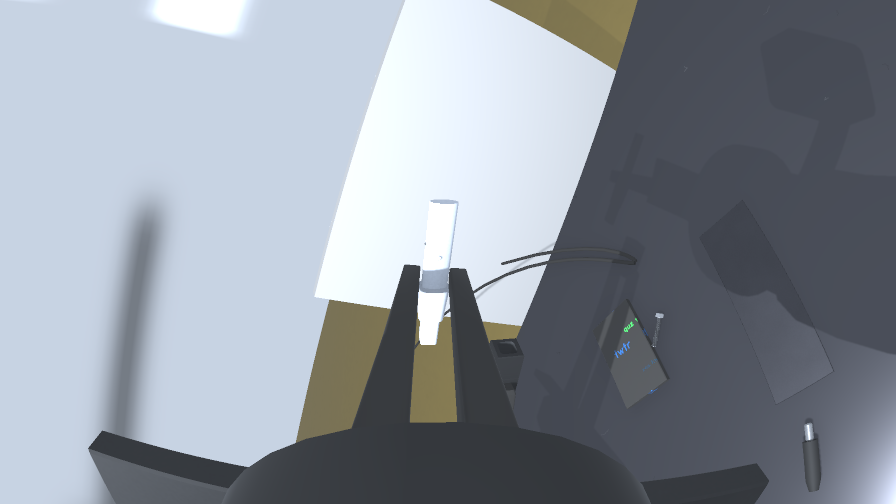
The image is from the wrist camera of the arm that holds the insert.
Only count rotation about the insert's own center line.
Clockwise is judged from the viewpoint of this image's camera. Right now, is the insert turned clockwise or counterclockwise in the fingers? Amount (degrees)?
Counterclockwise, 10°
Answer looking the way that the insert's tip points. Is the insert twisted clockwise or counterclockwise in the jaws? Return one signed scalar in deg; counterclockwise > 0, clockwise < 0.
+10
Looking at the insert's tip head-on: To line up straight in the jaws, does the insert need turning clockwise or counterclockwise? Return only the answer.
Counterclockwise
